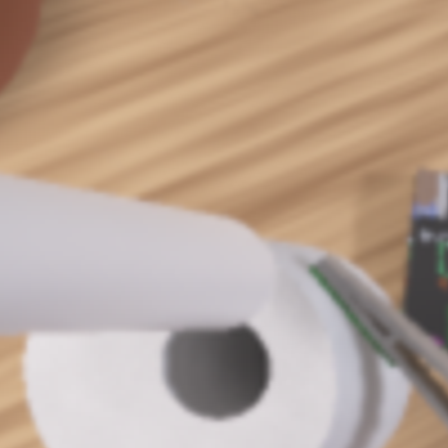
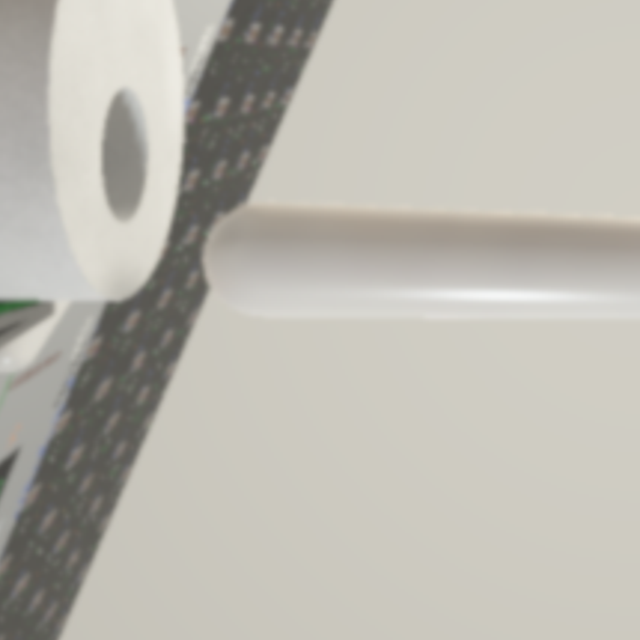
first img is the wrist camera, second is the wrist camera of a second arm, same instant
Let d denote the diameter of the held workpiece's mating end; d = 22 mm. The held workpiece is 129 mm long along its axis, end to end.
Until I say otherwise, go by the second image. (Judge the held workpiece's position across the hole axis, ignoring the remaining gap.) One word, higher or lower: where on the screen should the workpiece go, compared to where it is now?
higher
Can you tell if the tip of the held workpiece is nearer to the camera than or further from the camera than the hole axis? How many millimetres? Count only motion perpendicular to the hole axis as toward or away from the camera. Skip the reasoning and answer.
11.9 mm further
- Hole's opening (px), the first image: (216,366)
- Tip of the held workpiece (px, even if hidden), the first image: (236,274)
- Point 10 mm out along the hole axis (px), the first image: (195,368)
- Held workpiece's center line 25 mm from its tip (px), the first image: (182,270)
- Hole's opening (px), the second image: (126,155)
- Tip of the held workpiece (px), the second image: (206,257)
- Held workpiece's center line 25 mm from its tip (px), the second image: (347,260)
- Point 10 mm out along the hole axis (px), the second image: (192,158)
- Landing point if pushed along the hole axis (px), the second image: (144,255)
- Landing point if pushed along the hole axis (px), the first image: (255,276)
